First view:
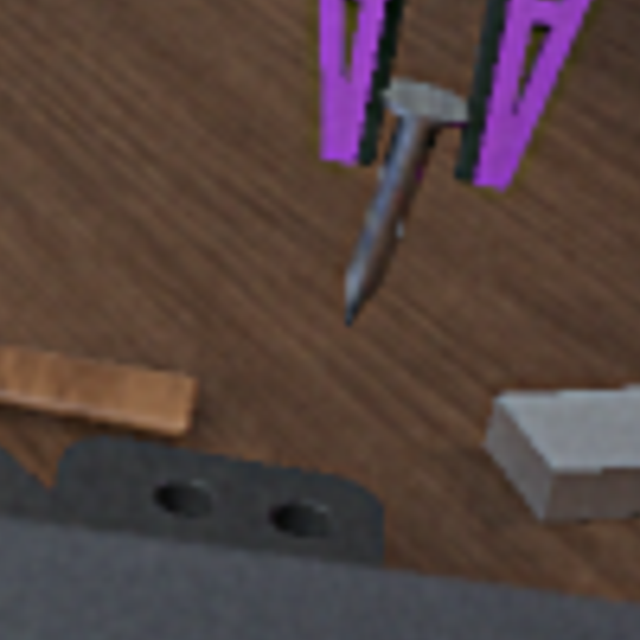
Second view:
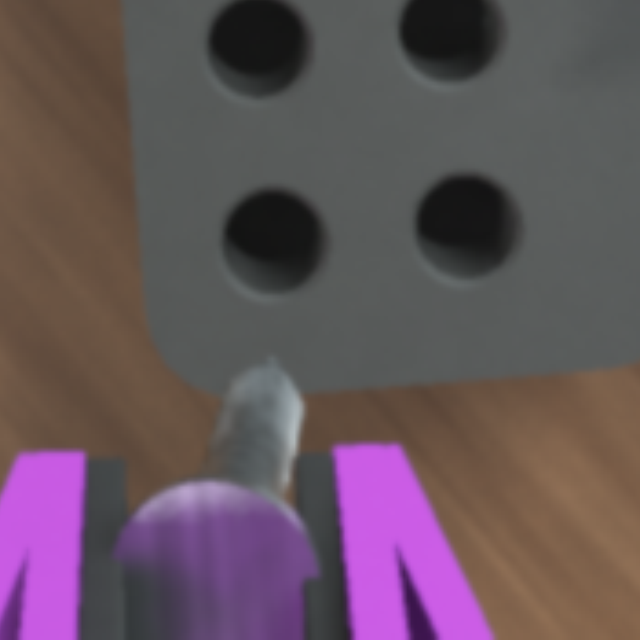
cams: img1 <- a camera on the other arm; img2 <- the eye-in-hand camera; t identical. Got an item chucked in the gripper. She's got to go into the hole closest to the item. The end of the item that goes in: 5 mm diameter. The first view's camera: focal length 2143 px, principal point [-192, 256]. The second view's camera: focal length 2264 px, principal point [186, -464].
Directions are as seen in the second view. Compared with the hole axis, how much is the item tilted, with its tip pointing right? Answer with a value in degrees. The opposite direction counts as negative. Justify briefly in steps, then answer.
Tip at [273, 363]
30 mm back along its center line: [215, 584]
If it were straight, that would be at [294, 545]
The difference has a component of 78.3 px left
At about 19.42 px/mm, that's 78.3 / 19.42 = 4.0 mm
Its tail end leans asin(4.0 / 30) = 8° that way, so its tip points right
So: 8
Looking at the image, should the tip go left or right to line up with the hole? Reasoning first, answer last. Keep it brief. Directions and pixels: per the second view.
Tip at [273, 363], hole at [273, 244]
Gap along the axis ≈ 29.5 mm
Pushed straight in, it lands at [259, 245]
Its miss has a component of 13.1 px left
Scale that way ≈ 12.88 px/mm
Offset = 13.1 / 12.88 = 1.0 mm
So: right
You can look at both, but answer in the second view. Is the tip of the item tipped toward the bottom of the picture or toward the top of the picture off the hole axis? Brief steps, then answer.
Tip at [273, 363]
30 mm back along its center line: [215, 584]
If it were straight, that would be at [294, 545]
The difference has a component of 41.8 px toward the bottom of the picture
At about 19.97 px/mm, that's 41.8 / 19.97 = 2.1 mm
Its tail end leans asin(2.1 / 30) = 4° that way, so its tip points toward the top of the picture
So: up
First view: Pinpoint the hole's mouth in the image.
[302, 517]
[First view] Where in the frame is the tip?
[347, 324]
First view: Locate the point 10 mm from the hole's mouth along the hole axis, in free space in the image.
[314, 453]
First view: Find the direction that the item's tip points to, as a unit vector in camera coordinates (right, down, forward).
[-0.19, 0.87, 0.45]
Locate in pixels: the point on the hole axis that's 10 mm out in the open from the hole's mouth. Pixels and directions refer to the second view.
[277, 279]
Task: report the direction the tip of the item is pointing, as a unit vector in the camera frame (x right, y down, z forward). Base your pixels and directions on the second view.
[0.14, -0.02, 0.99]
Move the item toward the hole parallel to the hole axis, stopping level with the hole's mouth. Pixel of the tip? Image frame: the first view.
[310, 519]
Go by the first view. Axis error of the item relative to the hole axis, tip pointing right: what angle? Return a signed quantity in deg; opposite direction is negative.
-8
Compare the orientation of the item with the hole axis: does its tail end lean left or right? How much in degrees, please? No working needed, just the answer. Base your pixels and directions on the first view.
8° right
